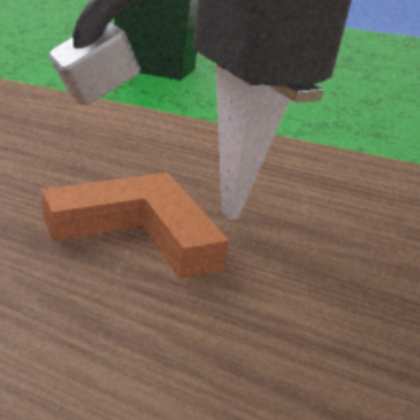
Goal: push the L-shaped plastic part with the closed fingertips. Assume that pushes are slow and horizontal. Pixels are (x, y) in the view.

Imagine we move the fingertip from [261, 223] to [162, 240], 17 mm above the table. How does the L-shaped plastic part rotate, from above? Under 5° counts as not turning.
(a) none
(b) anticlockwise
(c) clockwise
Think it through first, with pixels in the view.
In the view, it goes mostly left.
The center of mass is at [138, 215]. Projected to the push's height, it's at [139, 206].
The push's line passes below the center of mass.
Pushing left, below the center of mass, turns it clockwise.
Answer: c
